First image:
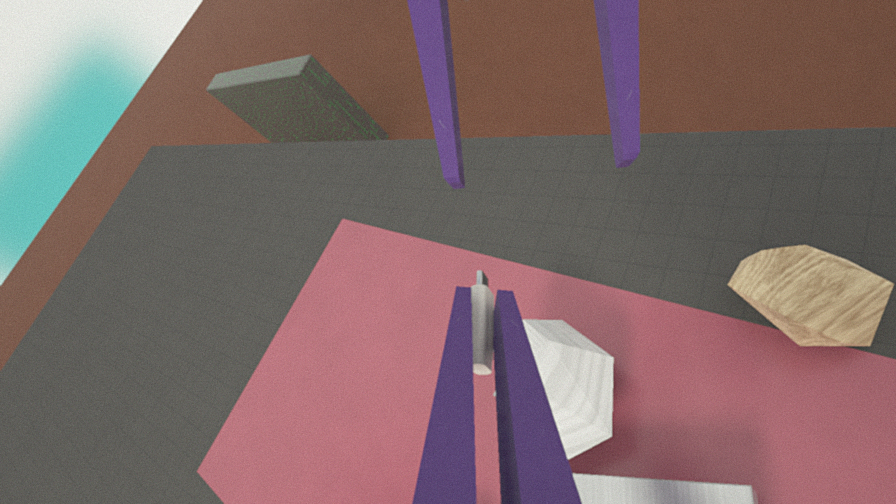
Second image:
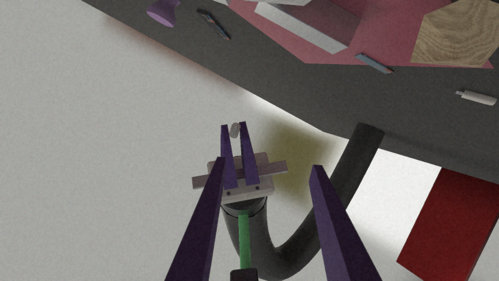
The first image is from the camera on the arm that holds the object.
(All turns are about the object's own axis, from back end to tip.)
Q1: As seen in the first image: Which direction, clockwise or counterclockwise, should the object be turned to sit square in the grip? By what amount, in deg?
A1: 26 degrees clockwise
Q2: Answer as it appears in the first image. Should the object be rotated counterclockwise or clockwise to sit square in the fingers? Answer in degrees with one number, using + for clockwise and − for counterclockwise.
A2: 26
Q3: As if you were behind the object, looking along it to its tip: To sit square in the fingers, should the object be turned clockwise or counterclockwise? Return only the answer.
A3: Clockwise
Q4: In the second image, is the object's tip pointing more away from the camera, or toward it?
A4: Toward
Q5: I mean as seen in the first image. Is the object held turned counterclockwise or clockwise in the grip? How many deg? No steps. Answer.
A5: 26 degrees counterclockwise
